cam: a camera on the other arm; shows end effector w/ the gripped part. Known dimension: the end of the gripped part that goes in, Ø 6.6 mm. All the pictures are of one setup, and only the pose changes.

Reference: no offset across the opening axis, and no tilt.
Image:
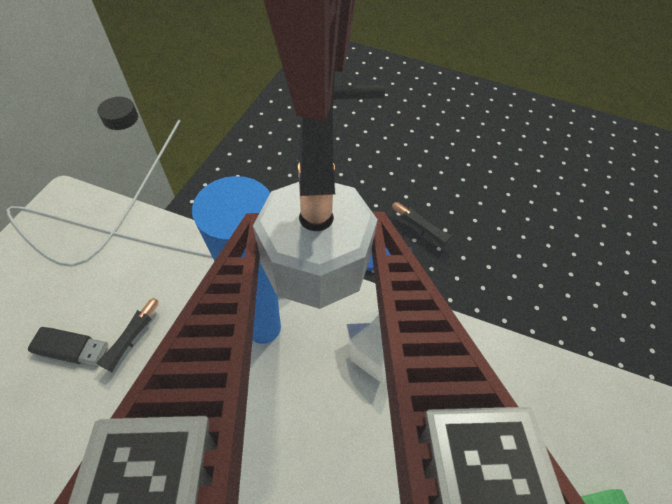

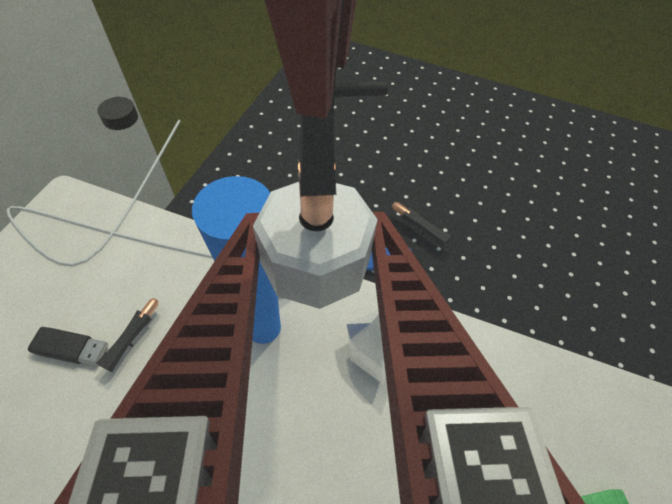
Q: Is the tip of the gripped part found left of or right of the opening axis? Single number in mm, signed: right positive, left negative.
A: 0
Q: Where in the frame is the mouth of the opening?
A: (316, 217)
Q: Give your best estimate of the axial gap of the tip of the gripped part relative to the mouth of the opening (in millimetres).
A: 2 mm

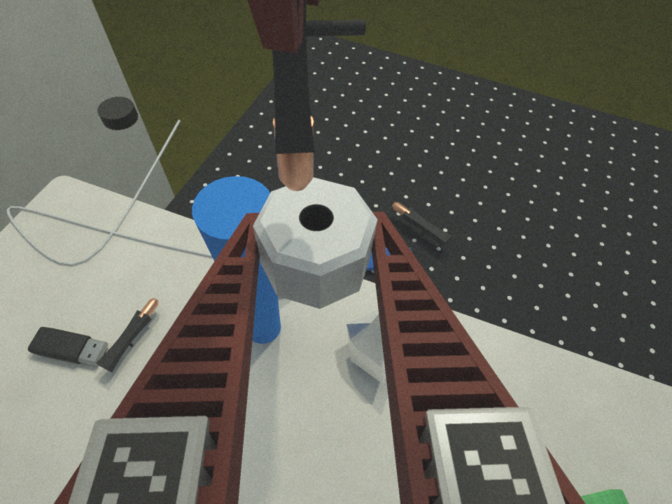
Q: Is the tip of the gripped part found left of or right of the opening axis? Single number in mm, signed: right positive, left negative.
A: -4
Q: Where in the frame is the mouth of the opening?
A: (316, 217)
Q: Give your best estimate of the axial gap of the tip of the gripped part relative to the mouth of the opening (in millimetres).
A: 10 mm

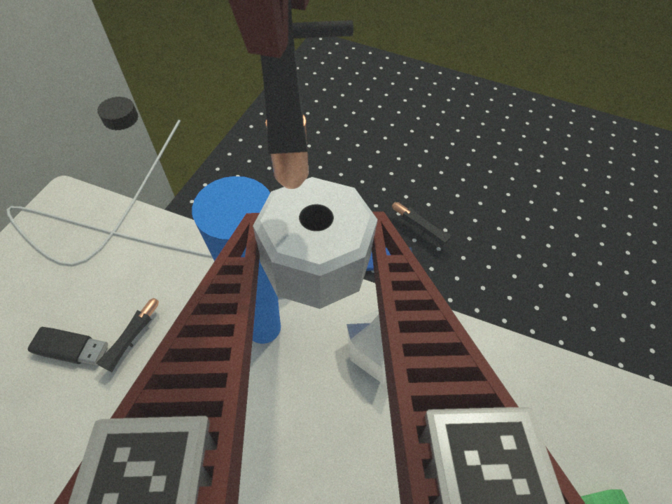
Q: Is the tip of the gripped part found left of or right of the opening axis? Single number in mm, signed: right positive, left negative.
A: -5
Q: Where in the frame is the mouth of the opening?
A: (316, 217)
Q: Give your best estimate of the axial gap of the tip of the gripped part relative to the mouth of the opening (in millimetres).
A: 9 mm
